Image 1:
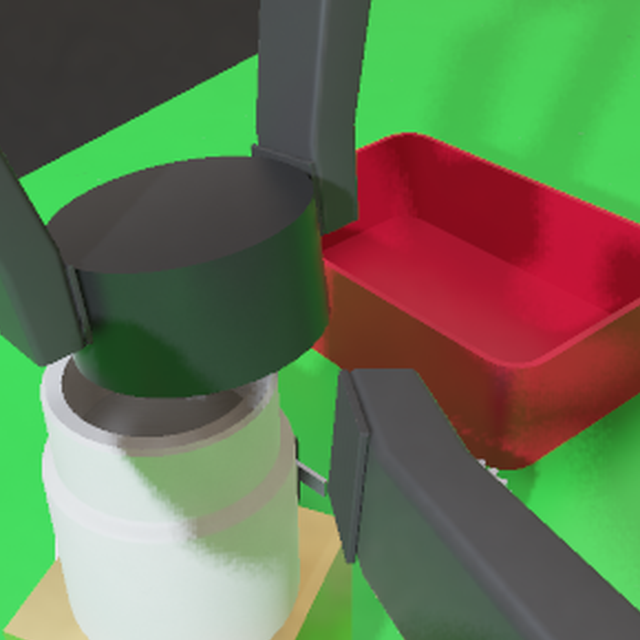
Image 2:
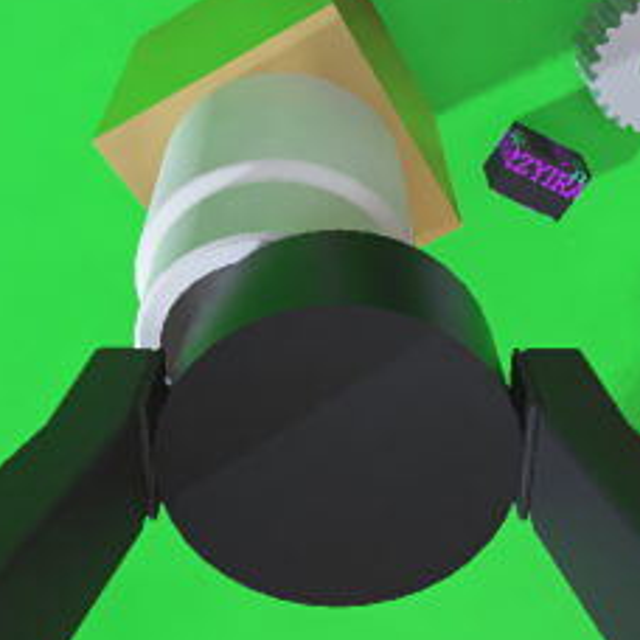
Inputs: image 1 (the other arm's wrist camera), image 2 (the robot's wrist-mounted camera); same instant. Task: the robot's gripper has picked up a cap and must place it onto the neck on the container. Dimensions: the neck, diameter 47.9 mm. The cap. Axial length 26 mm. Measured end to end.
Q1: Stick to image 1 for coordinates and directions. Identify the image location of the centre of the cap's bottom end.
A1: (200, 325)
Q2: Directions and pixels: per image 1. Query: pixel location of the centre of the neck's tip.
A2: (157, 371)
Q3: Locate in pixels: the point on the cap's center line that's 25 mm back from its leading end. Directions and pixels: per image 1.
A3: (176, 213)
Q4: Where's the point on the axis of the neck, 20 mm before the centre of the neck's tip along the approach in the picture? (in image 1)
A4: (147, 289)
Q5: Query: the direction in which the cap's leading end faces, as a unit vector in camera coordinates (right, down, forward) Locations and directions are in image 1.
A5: [0.20, 0.87, 0.45]
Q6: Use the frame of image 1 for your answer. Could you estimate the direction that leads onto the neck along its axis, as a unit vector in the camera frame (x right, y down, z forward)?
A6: [0.10, 0.82, 0.56]
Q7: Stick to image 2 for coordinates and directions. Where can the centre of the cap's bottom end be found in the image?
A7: (338, 374)
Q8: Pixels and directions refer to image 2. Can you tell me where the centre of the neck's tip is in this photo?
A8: (274, 353)
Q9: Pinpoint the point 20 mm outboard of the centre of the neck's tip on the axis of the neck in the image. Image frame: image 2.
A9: (269, 434)
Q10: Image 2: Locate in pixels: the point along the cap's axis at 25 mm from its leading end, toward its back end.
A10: (338, 464)
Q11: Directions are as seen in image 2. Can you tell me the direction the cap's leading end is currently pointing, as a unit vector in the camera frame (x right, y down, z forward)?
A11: [-0.01, -0.43, 0.90]
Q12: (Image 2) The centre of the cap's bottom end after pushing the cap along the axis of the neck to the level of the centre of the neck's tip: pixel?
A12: (338, 351)
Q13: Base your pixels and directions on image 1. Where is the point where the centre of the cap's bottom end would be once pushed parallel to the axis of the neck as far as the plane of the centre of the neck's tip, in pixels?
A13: (202, 349)
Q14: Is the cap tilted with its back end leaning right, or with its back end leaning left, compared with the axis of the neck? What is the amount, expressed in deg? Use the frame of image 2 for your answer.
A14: Left, 2°
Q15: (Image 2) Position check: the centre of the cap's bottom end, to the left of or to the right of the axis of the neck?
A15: Right
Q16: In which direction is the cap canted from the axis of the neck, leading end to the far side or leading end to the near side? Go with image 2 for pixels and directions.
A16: Far side
